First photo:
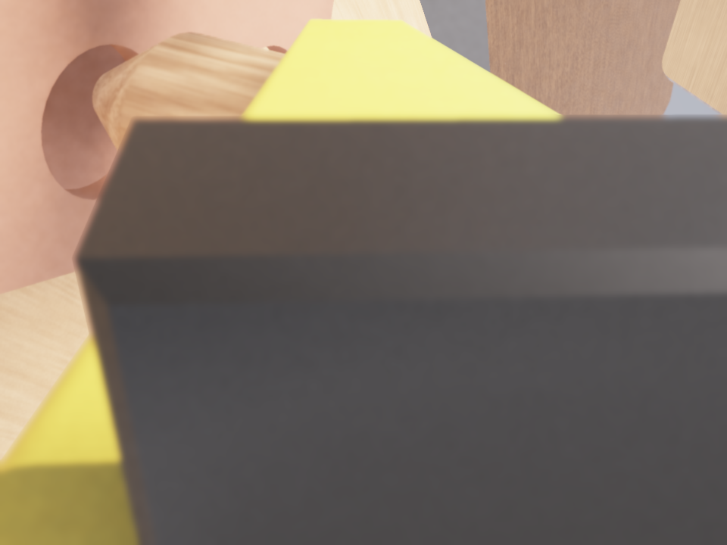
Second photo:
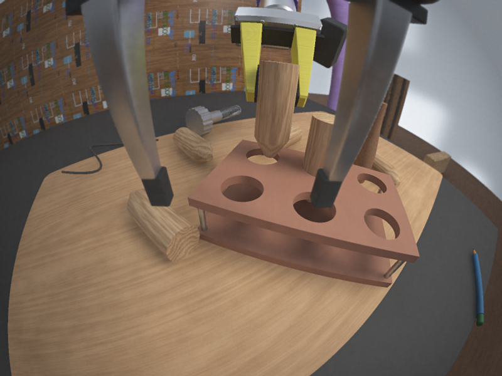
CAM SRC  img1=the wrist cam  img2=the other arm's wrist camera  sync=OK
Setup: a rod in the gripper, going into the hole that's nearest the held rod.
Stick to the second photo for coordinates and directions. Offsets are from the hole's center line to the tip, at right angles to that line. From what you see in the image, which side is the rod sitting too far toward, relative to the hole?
The right
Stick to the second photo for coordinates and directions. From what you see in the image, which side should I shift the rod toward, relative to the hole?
The left
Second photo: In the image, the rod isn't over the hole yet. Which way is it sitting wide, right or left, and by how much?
Right, 6 mm
